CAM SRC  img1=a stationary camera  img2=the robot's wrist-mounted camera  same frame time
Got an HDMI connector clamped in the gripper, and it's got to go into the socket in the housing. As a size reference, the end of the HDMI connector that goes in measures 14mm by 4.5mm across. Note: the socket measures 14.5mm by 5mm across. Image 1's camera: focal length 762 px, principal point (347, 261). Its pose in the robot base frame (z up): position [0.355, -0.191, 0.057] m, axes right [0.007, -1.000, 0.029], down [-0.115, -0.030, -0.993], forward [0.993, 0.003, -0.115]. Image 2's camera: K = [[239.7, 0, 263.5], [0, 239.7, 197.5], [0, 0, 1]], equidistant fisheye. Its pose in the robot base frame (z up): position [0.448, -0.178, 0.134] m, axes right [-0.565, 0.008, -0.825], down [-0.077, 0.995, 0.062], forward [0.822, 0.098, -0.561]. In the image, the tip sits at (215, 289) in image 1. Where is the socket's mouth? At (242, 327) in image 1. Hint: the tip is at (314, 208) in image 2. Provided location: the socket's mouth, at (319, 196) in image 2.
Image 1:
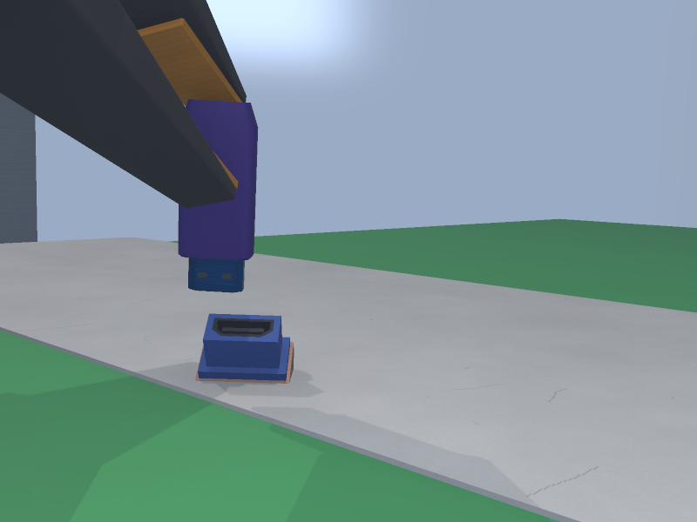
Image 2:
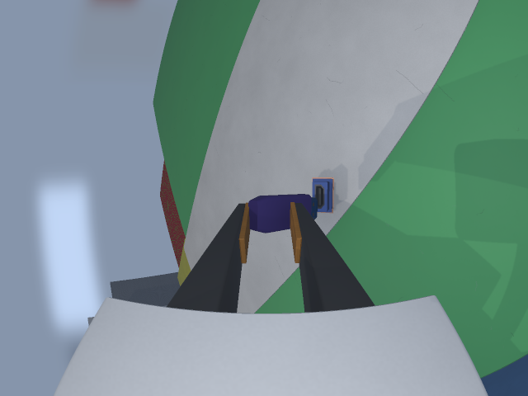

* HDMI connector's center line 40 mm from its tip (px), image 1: (219, 133)
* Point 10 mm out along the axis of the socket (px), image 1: (240, 299)
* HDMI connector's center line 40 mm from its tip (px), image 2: (265, 214)
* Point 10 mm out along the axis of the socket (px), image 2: (316, 198)
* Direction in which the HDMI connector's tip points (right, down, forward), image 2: [0.78, -0.04, 0.63]
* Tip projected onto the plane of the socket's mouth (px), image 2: (318, 206)
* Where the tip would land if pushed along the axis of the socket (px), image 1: (219, 325)
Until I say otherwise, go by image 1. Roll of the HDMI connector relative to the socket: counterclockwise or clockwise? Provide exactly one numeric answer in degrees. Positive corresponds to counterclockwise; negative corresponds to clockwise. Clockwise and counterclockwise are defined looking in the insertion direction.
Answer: 0
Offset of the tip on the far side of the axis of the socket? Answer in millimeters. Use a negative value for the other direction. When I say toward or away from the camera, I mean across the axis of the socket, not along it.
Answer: +1.9
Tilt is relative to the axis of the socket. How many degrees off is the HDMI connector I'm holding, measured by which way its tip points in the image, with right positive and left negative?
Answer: -7°
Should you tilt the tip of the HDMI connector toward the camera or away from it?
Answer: away
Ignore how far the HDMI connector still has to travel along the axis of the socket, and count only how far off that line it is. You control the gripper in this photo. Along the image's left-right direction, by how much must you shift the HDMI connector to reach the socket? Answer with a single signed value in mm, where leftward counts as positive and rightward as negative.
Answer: -6.0 mm
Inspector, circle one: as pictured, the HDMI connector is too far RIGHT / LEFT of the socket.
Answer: Left
